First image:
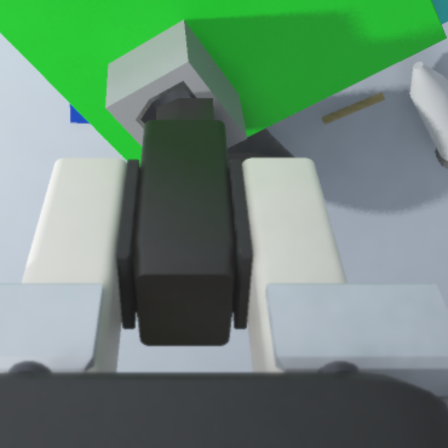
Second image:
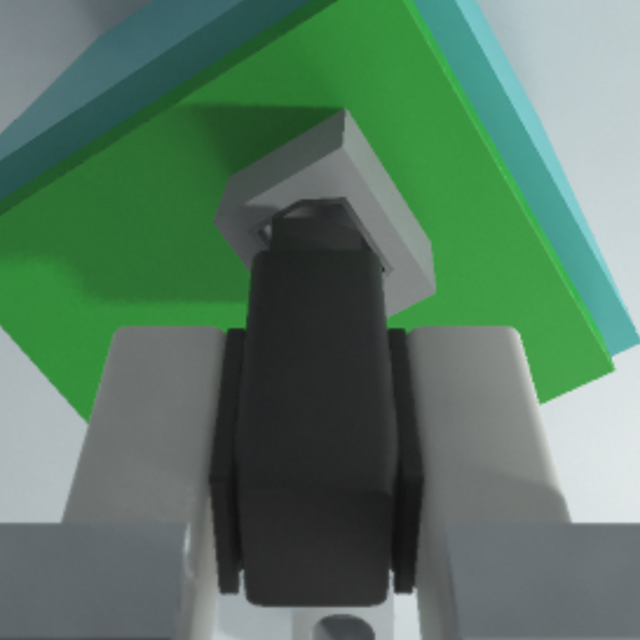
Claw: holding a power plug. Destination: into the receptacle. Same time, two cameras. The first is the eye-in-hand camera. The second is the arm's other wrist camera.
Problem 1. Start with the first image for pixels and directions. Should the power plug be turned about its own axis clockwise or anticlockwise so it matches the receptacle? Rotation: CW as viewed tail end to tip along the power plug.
Anticlockwise
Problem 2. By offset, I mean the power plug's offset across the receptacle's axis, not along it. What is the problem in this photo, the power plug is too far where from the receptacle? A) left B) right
B
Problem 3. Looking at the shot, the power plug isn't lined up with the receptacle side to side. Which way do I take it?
Left
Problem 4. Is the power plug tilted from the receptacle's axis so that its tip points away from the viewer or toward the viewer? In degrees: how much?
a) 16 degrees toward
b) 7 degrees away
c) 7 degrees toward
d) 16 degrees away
b
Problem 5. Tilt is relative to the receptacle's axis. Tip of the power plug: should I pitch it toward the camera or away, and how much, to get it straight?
Toward, 7°
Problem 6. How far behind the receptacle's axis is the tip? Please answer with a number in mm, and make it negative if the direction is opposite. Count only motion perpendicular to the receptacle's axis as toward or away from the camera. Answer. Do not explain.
-0.2
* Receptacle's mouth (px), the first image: x=178, y=123
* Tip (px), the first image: x=184, y=129
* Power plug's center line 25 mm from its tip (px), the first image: x=184, y=202
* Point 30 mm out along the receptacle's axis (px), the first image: x=185, y=225
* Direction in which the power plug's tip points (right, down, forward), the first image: [0.00, -0.59, 0.81]
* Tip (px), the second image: x=316, y=266
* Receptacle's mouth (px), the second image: x=326, y=257
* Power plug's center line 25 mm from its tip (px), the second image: x=316, y=381
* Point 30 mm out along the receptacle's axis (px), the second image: x=314, y=372
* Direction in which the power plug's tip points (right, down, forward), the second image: [0.00, -0.59, 0.81]
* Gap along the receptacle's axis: 2.3 mm
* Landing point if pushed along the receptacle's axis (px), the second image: x=317, y=259
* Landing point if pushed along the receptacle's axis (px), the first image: x=184, y=122
